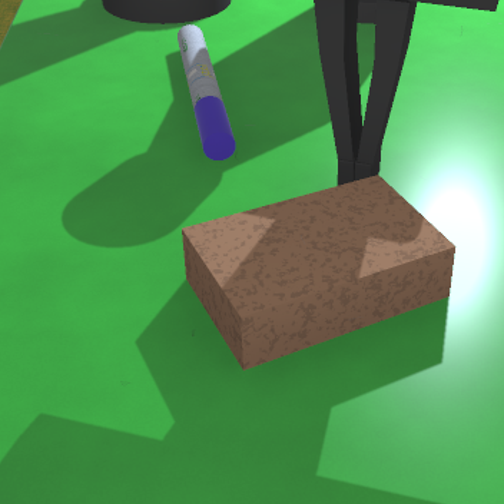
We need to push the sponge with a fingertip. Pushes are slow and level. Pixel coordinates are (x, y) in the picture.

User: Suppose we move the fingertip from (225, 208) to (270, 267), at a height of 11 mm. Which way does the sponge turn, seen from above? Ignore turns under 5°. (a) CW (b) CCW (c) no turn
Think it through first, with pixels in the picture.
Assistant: In the picture, it goes mostly down.
The center of mass is at (317, 262).
The push's line passes left of the center of mass.
Pushing down, left of the center of mass, turns it counterclockwise.
Answer: b
